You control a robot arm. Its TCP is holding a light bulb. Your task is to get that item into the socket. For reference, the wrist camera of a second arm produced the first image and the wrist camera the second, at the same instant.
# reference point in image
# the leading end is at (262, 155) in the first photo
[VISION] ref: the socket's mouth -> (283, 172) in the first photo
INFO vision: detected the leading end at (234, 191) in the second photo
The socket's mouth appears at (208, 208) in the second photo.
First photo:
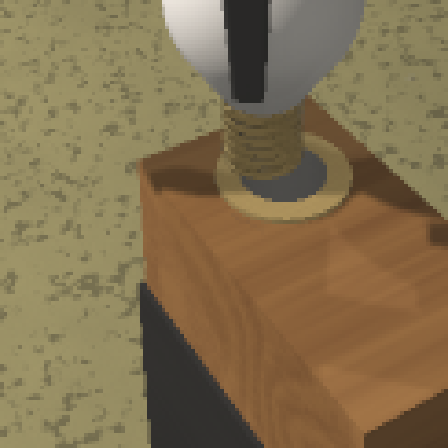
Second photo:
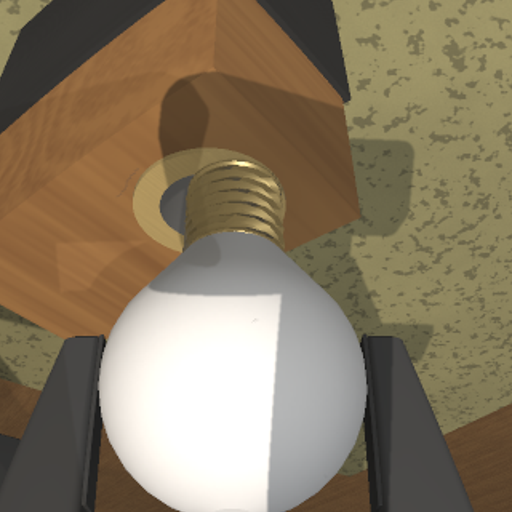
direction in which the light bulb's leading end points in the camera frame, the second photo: [0.00, -0.87, 0.50]
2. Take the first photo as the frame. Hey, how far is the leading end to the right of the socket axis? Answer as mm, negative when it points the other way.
-4
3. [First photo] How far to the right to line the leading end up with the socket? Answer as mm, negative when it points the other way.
+4
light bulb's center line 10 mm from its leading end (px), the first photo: (262, 117)
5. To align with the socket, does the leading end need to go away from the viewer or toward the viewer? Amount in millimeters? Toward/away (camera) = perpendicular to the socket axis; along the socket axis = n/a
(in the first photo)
toward, 5 mm
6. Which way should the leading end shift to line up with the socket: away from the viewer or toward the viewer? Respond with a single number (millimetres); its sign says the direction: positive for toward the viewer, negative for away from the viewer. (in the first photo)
+5
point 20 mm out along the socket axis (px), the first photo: (285, 93)
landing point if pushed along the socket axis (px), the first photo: (262, 156)
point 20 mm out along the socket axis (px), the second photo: (205, 297)
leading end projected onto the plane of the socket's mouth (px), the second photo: (234, 190)
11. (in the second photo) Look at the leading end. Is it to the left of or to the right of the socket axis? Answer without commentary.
right
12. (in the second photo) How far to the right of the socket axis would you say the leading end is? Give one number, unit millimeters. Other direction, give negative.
+4
